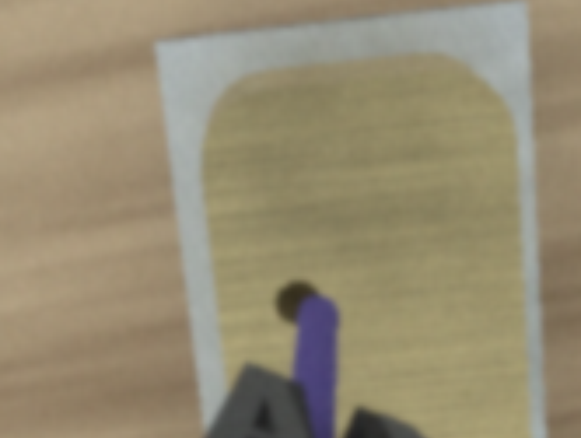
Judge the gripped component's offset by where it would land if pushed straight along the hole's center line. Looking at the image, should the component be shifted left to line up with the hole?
Yes
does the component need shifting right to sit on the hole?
no
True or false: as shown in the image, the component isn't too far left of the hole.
True
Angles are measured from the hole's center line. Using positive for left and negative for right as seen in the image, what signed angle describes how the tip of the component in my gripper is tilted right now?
-3°
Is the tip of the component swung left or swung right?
It's swung right.
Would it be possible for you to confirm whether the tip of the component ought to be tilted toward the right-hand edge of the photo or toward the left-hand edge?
It ought to be tilted toward the left-hand edge.
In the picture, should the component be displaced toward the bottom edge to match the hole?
Yes
